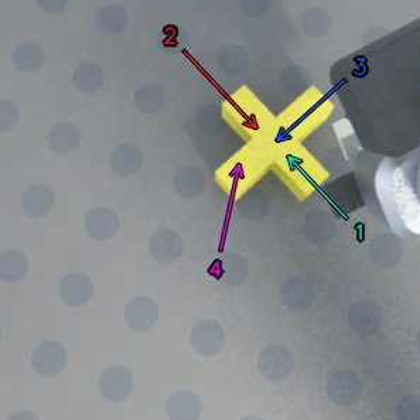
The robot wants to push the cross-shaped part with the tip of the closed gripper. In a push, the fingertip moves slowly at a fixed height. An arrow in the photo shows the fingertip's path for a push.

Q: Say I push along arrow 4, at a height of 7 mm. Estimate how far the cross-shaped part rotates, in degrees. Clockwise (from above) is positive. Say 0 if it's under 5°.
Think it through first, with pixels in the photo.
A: The push goes from [220, 250] to [239, 165].
In the photo, it goes mostly up.
The center of mass is at [273, 144].
The push's line passes left of the center of mass.
Pushing up, left of the center of mass, turns it clockwise.
Answer: 26
